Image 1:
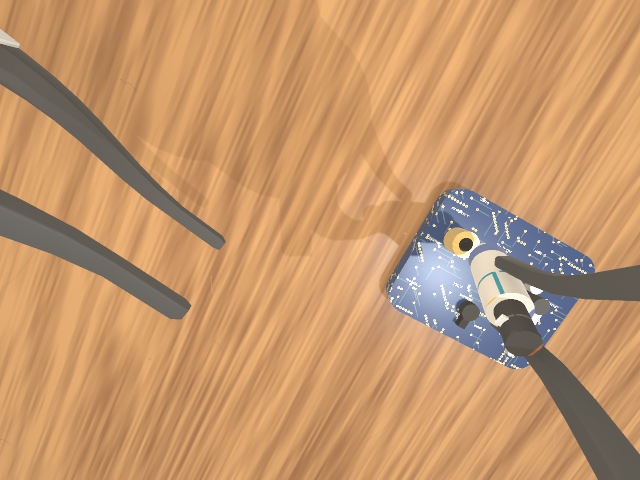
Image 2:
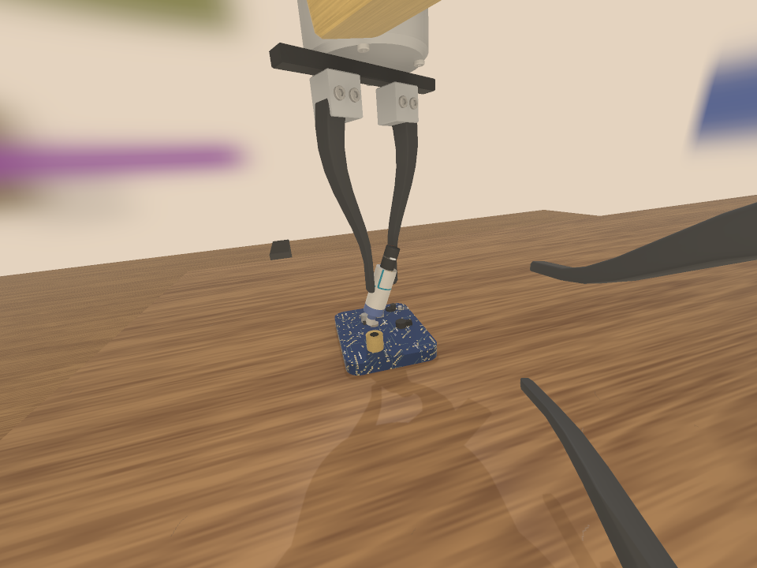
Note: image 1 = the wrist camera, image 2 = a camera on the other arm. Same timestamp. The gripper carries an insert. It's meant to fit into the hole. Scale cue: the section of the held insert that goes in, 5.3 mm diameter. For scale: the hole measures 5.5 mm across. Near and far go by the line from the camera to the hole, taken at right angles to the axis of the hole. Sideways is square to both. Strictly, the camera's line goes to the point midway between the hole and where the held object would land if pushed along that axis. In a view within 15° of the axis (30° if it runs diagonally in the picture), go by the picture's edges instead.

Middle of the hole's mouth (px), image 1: (465, 244)
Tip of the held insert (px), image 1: (482, 247)
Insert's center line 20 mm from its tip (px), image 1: (495, 277)
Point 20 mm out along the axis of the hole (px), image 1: (491, 257)
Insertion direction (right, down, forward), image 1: [0.00, -0.20, 0.98]
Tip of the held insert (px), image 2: (369, 324)
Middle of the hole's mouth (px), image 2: (374, 334)
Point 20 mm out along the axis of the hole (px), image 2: (371, 304)
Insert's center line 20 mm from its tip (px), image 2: (378, 294)
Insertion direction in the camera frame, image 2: [0.07, 0.94, 0.34]
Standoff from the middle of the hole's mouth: 5.9 mm
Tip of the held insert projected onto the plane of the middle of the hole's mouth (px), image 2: (370, 332)
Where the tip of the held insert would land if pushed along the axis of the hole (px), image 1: (475, 244)
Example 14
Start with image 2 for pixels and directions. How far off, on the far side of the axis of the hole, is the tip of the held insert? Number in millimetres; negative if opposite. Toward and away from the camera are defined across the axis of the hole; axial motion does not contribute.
2.7
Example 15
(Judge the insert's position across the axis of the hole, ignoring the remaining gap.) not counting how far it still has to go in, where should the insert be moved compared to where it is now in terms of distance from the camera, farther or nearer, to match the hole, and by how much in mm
nearer, 2.7 mm
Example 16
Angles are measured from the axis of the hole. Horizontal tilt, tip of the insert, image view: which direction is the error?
Left
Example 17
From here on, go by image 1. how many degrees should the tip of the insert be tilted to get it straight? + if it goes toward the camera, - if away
+4°
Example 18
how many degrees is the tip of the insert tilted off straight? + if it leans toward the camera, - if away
-4°
